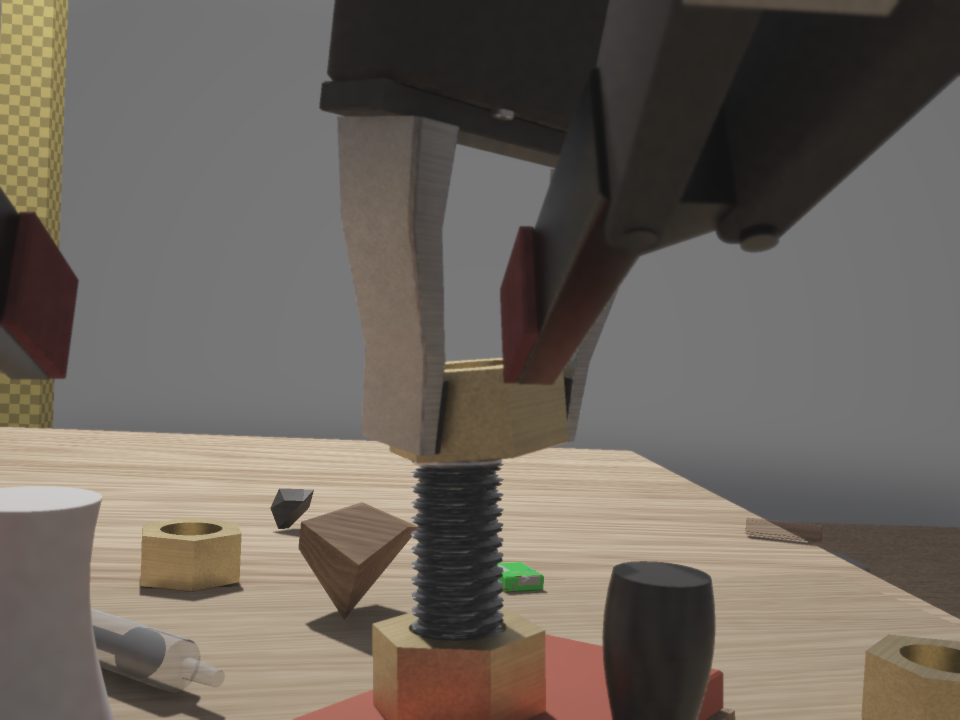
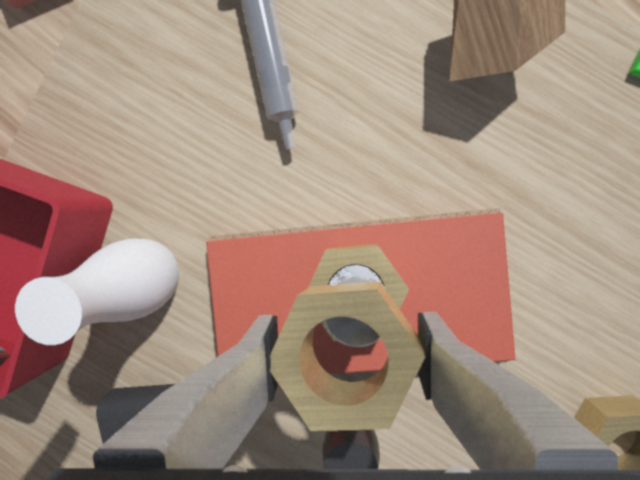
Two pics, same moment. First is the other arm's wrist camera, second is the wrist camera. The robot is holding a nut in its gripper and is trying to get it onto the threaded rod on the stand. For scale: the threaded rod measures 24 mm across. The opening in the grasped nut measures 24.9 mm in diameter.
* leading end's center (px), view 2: (350, 343)
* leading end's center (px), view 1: (477, 447)
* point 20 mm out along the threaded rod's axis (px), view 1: (456, 377)
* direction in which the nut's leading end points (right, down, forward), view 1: [0.08, 1.00, 0.06]
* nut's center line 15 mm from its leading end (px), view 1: (472, 386)
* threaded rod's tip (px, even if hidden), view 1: (457, 456)
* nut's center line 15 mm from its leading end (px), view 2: (345, 355)
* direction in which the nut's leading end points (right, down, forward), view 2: [0.17, -0.03, 0.99]
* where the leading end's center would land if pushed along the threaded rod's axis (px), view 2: (350, 341)

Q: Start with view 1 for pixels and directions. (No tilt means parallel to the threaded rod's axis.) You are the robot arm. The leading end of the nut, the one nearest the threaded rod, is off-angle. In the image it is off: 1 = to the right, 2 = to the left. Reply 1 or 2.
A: 1

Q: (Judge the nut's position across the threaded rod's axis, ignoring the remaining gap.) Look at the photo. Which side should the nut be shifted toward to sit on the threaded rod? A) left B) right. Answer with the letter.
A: A

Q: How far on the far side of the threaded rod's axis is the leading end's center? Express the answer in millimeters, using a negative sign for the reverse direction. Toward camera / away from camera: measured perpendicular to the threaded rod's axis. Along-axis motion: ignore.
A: -8.3

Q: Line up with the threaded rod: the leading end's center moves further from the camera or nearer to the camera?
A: further
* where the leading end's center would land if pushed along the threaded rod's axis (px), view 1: (477, 459)
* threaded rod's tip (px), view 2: (357, 312)

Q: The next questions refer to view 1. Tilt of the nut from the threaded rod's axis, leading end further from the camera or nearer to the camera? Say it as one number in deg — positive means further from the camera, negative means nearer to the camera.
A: 4
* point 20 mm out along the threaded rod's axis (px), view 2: (358, 325)

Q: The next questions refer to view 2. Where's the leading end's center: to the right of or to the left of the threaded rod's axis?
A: left

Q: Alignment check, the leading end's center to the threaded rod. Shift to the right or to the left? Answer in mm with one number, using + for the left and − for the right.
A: -2.2
